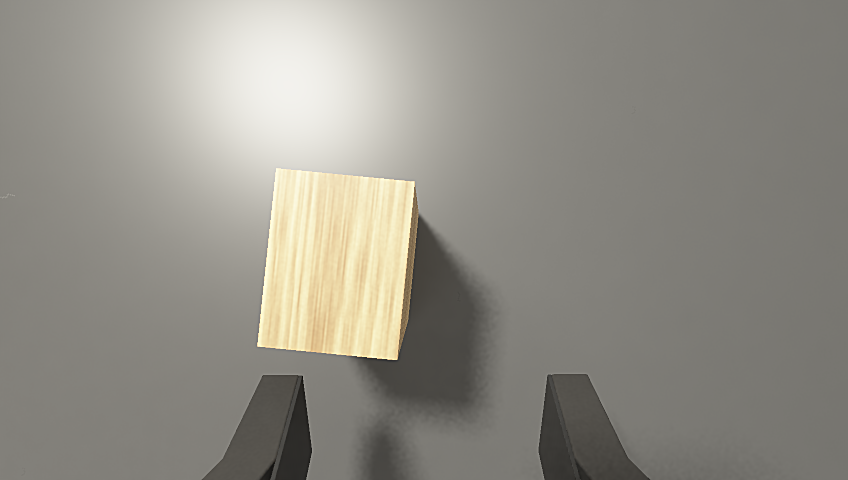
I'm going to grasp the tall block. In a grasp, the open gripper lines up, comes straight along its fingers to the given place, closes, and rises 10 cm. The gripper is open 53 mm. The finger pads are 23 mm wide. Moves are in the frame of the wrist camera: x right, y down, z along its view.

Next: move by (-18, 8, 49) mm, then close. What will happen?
The fingers miss it, and close on air.

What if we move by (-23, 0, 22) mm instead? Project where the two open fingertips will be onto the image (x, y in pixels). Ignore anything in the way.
(235, 389) and (436, 389)

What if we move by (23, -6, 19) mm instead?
(409, 367) and (615, 367)

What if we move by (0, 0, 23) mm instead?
(324, 389) and (525, 388)

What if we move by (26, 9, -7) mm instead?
(422, 467) and (669, 466)

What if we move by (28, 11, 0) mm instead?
(429, 462) and (664, 462)

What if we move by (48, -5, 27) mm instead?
(503, 367) and (699, 366)
